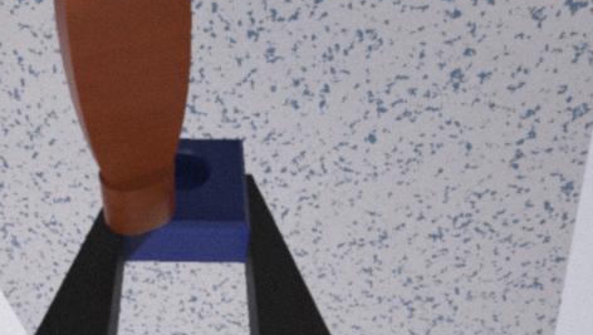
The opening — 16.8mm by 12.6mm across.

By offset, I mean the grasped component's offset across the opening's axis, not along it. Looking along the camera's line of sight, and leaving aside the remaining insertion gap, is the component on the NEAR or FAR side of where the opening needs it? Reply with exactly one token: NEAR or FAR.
NEAR
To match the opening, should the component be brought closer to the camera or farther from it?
Farther
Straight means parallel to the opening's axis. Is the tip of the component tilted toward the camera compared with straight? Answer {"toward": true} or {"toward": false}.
{"toward": true}
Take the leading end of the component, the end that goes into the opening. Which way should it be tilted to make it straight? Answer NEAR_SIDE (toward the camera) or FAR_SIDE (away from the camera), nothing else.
FAR_SIDE
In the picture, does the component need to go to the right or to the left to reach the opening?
It needs to go to the right.
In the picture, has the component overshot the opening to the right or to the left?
It has overshot to the left.
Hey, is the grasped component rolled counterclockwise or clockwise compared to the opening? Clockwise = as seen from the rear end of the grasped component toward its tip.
Counterclockwise
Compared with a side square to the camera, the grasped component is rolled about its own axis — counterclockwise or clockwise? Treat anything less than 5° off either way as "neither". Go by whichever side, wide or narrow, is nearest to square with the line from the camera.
Counterclockwise
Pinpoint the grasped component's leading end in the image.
(140,213)
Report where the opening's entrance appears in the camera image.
(175,169)
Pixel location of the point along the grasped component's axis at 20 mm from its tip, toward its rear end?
(134,144)
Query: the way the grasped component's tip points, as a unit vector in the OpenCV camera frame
[0.01, 0.74, 0.67]
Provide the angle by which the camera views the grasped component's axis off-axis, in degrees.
45°
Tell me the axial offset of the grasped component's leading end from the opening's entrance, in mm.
3.6 mm
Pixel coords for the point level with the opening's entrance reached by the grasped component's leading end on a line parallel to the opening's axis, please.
(141,222)
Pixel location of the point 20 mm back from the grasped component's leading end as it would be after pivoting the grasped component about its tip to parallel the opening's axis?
(134,152)
